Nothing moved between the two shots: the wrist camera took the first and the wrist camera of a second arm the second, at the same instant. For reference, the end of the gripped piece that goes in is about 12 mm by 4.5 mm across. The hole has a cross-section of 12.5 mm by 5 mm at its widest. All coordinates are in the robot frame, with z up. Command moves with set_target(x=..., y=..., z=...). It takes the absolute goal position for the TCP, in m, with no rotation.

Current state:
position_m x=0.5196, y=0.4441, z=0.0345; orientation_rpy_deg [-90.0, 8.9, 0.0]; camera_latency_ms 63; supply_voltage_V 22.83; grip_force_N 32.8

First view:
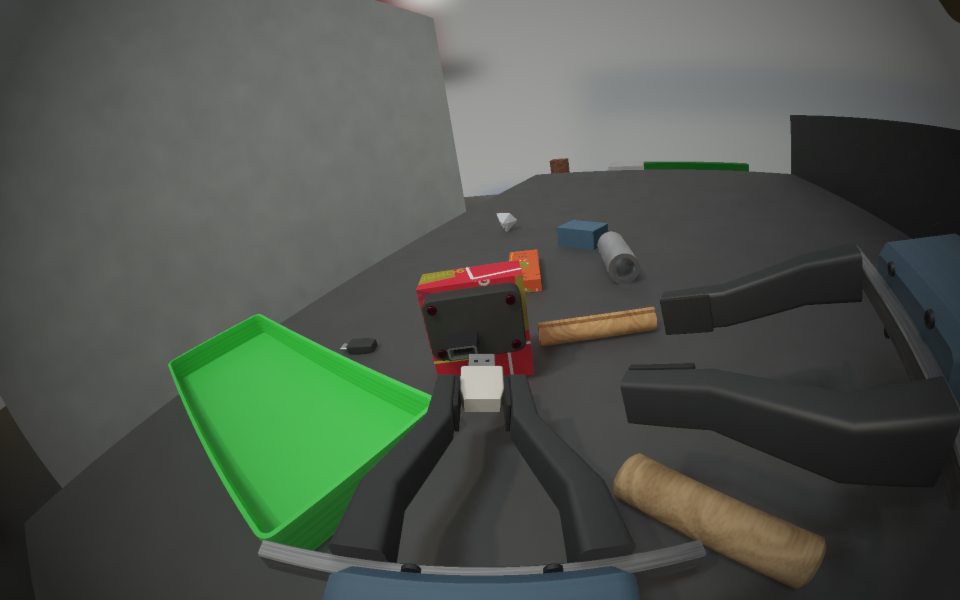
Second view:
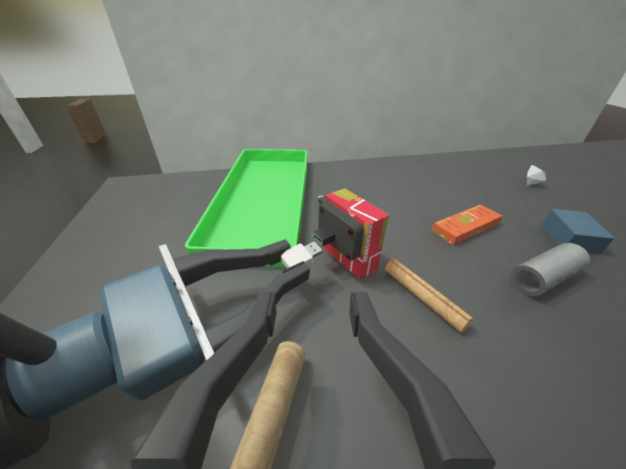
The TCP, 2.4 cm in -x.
set_target(x=0.4956, y=0.4441, z=0.0345)
